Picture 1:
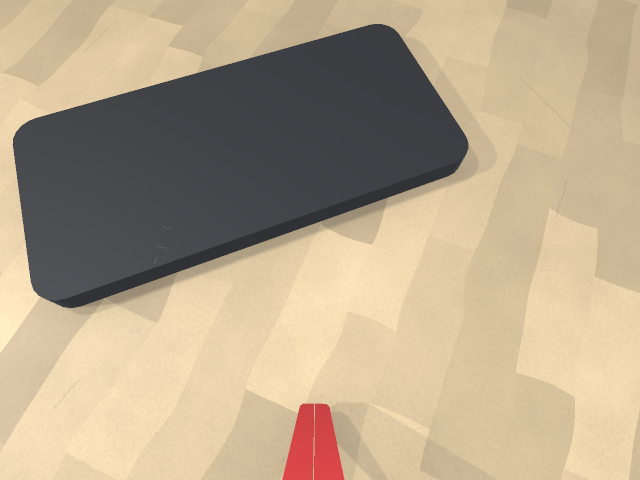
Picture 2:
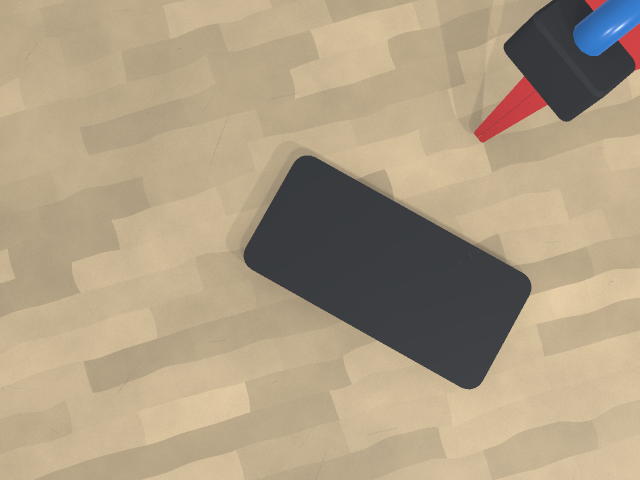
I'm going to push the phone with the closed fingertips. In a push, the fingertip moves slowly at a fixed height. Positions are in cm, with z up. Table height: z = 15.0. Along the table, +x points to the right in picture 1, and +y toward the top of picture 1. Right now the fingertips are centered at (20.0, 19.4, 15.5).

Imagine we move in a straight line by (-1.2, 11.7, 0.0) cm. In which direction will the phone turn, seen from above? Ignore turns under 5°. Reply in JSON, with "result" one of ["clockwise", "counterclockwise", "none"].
{"result": "counterclockwise"}
